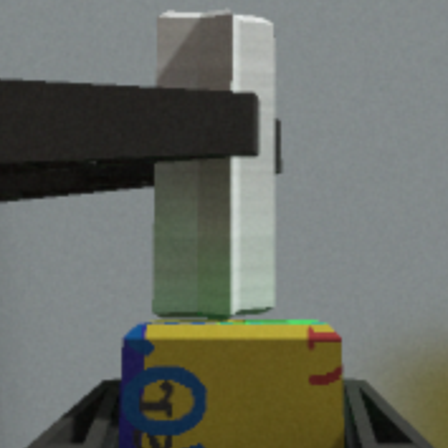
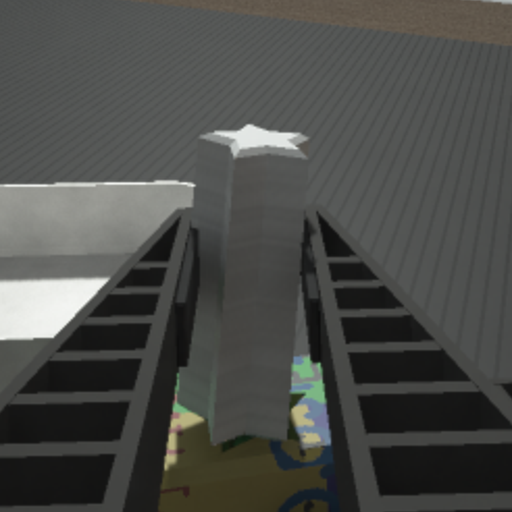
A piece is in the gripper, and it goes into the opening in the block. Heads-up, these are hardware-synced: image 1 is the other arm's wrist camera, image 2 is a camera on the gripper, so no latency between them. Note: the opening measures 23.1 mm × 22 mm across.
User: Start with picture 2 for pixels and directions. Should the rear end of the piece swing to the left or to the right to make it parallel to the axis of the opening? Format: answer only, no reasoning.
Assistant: Left
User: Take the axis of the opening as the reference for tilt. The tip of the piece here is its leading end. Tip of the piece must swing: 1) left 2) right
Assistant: 2
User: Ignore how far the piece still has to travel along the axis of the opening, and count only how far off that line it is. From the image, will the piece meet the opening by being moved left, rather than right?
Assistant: No
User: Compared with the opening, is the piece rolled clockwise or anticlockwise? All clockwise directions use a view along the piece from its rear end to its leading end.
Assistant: Anticlockwise
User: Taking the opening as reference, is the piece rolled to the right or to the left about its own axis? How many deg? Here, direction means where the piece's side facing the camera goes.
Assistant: Right, 3 degrees
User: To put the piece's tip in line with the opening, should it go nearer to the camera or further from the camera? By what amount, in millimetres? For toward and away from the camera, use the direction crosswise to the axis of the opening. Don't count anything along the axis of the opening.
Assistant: Further, 2.7 mm
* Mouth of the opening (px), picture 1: (221, 321)
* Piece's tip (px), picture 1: (208, 314)
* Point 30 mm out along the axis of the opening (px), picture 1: (222, 143)
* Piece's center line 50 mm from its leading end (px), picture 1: (210, 26)
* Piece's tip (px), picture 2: (237, 416)
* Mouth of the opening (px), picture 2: (252, 412)
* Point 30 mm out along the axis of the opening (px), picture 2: (247, 254)
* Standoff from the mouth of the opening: 1.1 mm
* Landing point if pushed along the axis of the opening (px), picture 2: (237, 422)
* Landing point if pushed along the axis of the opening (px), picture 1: (208, 321)
